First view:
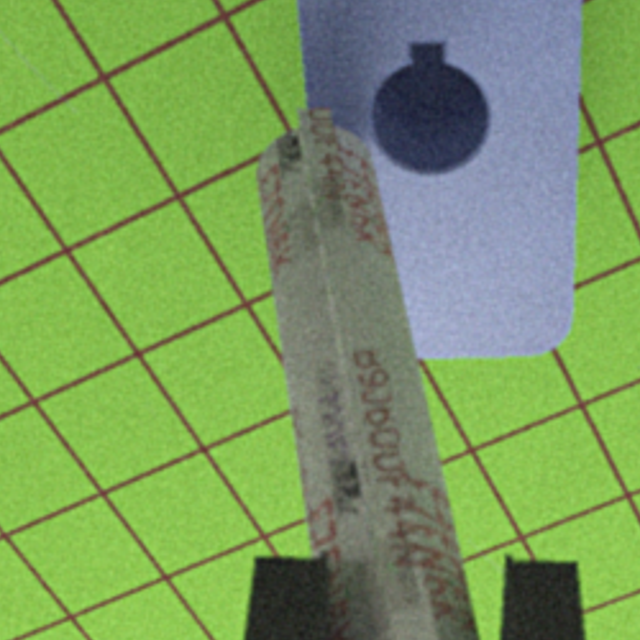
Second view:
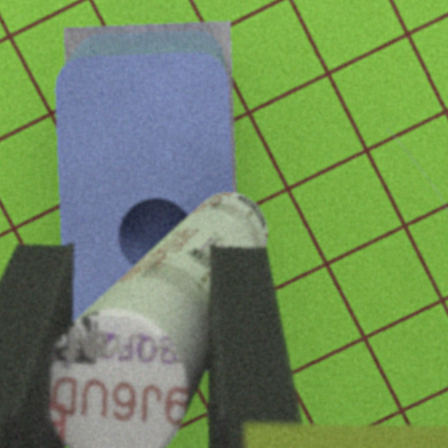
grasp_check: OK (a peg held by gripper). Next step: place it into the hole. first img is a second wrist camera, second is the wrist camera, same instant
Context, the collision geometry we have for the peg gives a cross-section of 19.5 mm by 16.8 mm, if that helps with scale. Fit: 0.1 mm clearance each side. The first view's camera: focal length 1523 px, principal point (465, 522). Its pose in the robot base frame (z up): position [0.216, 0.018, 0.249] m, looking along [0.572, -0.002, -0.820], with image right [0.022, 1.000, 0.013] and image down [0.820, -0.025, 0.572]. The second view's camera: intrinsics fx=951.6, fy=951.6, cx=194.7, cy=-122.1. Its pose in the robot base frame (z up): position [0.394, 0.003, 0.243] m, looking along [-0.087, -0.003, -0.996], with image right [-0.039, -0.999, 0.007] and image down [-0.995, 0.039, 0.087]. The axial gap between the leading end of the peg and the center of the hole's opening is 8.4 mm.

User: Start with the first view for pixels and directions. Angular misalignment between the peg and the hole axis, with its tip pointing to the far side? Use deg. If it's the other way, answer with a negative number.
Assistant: -10
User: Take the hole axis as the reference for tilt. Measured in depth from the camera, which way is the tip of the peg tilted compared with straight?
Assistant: Toward the camera
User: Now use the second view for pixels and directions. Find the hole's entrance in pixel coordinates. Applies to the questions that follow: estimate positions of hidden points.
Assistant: (156, 237)
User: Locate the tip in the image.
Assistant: (229, 232)
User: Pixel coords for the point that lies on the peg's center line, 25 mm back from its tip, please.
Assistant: (212, 254)
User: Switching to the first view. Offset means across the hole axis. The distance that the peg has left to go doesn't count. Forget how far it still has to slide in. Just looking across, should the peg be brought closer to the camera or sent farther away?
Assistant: closer
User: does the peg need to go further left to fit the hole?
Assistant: no
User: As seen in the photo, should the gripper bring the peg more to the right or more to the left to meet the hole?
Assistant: It should bring it more to the right.
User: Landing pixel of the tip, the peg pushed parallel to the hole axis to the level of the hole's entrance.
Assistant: (318, 144)
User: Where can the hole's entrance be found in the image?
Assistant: (429, 118)
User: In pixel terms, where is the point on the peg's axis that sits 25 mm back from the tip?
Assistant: (336, 289)
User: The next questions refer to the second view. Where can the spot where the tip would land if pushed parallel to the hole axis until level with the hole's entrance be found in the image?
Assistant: (228, 218)
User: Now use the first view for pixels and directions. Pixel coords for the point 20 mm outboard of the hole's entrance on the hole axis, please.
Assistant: (429, 183)
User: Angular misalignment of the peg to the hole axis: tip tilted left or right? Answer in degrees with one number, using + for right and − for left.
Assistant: -10
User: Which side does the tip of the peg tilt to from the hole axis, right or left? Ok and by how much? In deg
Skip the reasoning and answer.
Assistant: 10 deg left
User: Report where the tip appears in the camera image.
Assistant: (315, 171)
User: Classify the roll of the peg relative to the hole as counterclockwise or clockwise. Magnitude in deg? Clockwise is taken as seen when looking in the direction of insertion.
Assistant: 3 deg clockwise
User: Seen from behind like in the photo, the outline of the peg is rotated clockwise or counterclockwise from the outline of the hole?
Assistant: clockwise
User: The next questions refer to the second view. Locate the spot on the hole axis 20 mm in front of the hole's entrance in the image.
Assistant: (152, 274)
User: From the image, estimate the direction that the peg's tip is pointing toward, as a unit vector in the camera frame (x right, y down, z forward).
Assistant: [0.16, 0.19, 0.97]
